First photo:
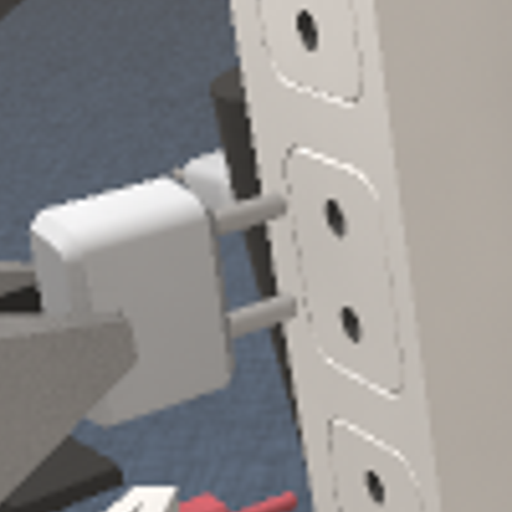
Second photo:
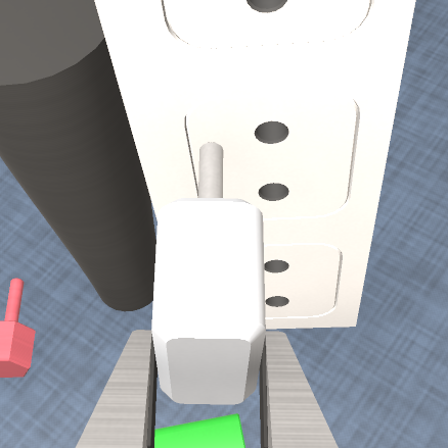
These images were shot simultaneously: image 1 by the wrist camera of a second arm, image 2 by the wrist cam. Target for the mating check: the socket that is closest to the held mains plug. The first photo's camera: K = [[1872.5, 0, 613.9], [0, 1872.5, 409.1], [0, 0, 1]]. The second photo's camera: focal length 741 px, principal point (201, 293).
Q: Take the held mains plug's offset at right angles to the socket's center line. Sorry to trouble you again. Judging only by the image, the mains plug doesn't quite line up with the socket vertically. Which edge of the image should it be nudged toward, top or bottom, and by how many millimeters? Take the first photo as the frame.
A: Bottom, 5.5 mm
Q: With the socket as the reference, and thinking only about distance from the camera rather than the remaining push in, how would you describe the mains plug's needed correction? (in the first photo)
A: Closer to the camera
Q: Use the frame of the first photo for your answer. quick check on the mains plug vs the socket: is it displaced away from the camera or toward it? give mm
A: away from the camera, 10.9 mm
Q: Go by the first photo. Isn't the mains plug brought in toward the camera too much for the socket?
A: No
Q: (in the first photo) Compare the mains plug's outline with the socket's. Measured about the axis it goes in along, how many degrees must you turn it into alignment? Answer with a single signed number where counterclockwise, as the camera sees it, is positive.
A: +5.8 degrees
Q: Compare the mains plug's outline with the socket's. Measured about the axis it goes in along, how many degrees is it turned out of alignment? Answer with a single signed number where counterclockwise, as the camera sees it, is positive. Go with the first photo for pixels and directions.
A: -5.8 degrees
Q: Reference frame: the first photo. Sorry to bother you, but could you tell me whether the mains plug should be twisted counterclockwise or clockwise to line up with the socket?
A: Counterclockwise
